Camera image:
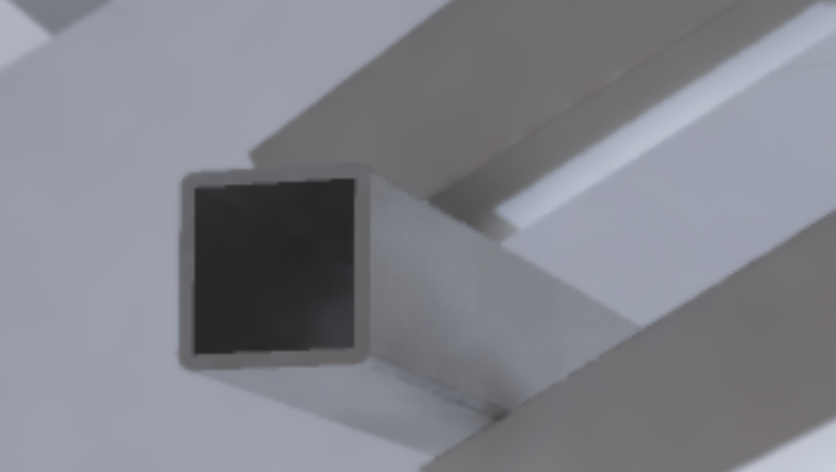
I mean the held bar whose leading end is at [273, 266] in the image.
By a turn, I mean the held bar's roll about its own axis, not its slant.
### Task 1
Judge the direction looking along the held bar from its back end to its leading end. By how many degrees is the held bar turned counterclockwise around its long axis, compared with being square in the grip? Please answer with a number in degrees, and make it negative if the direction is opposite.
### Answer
29.5

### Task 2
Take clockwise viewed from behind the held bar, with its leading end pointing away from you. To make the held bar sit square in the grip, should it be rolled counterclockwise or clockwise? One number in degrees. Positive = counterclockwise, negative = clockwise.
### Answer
-29.5

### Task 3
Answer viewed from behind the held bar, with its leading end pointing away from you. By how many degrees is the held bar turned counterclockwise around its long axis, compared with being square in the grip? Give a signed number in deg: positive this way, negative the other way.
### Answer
29.5
